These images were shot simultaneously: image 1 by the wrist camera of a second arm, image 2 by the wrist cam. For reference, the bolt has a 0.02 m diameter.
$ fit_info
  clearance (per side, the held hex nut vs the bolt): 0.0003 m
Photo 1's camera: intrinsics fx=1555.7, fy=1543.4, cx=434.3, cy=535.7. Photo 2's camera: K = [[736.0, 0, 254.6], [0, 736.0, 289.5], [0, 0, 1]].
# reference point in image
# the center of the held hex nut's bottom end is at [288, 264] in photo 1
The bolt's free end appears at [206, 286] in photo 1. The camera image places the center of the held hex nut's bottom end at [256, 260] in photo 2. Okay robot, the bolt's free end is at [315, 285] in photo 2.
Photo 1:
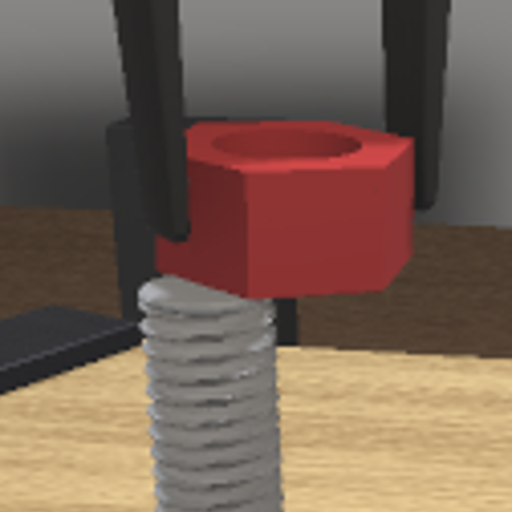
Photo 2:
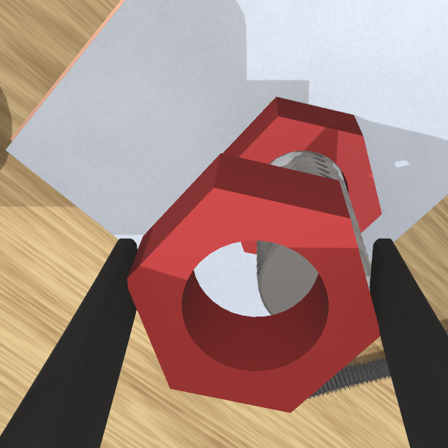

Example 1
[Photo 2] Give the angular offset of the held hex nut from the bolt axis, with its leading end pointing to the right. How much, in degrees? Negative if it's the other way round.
0
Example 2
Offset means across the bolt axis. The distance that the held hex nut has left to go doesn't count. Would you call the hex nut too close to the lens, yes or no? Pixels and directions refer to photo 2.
Yes
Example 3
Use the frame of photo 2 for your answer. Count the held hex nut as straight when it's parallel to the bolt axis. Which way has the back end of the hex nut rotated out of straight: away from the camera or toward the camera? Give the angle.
Toward the camera, 2°
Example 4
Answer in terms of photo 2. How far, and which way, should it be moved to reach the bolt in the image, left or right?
9.3 mm right
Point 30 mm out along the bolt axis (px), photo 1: [193, 70]
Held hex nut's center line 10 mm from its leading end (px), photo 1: [287, 194]
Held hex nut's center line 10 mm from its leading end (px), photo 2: [255, 287]
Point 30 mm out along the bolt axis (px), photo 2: [331, 390]
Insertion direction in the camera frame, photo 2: [0.00, -0.47, 0.88]
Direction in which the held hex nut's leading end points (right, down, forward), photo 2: [0.01, -0.44, 0.90]
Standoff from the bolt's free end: 3.3 mm
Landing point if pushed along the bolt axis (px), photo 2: [256, 251]
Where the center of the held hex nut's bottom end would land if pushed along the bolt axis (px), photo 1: [289, 286]
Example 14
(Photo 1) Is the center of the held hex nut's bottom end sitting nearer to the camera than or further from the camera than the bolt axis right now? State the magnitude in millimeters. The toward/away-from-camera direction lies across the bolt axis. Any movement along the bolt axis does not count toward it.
1.6 mm nearer
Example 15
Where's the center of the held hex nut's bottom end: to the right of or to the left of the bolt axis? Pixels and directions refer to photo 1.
Right
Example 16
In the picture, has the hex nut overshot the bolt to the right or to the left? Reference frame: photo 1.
It has overshot to the right.
